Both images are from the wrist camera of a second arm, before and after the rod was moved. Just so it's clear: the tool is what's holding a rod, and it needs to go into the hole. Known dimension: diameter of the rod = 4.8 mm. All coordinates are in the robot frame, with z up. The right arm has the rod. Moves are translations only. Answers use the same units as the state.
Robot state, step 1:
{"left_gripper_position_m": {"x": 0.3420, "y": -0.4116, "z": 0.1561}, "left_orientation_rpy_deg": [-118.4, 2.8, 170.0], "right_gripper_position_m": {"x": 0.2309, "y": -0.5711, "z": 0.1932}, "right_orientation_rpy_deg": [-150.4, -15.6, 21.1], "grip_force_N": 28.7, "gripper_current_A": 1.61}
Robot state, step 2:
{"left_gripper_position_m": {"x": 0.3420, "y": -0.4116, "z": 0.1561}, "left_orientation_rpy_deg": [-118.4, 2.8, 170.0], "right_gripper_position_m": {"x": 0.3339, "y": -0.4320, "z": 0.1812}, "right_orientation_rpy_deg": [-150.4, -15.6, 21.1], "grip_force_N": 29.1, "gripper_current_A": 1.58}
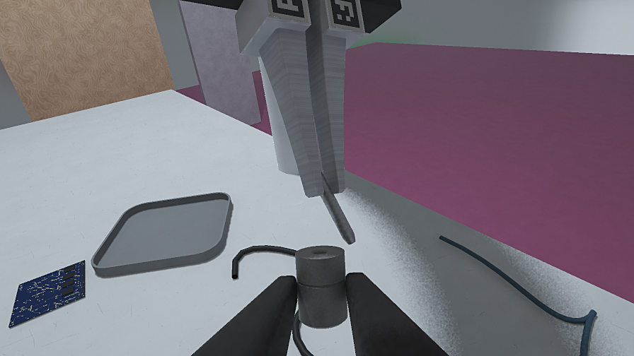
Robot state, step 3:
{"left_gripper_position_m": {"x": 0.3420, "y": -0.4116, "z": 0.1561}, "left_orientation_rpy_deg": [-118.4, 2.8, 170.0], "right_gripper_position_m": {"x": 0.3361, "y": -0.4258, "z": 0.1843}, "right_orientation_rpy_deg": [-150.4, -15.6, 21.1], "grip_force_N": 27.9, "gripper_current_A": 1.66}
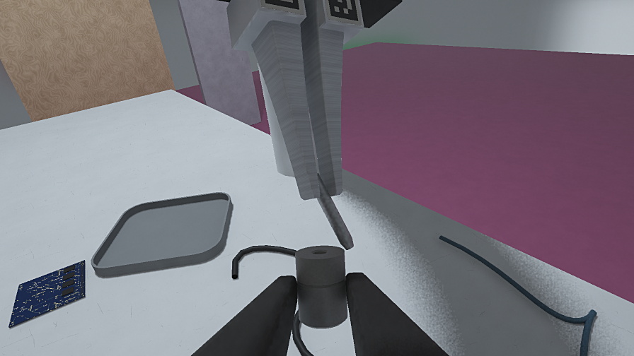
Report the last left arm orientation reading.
[-118.4, 2.8, 170.0]
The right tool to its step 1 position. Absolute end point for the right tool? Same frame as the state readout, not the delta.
{"x": 0.2309, "y": -0.5711, "z": 0.1932}
